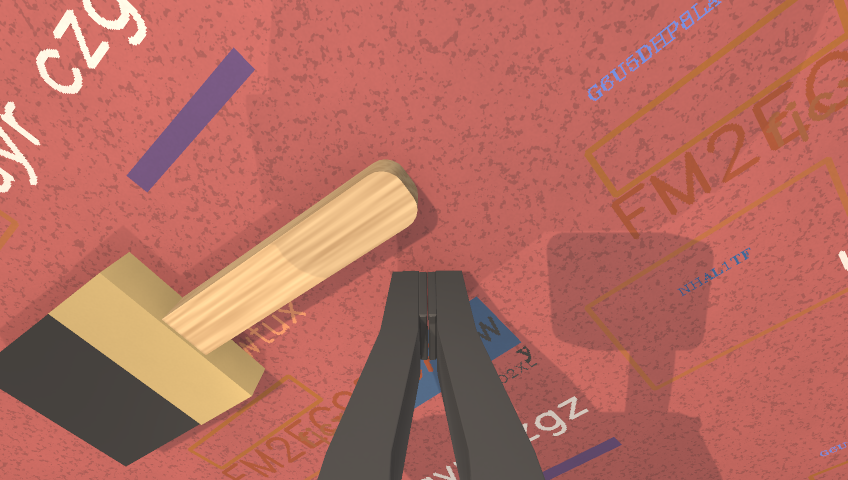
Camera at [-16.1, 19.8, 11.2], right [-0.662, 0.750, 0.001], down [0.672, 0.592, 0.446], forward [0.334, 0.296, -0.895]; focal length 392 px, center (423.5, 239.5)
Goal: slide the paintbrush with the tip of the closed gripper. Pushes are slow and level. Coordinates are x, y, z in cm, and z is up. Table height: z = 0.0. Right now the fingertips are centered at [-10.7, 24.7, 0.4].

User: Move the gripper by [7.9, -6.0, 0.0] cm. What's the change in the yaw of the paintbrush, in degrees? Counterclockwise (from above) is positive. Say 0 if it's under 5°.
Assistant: 0

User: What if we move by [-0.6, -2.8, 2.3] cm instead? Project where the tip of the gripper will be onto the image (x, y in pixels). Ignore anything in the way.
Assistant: [360, 270]

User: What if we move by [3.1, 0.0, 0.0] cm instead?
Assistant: [369, 348]
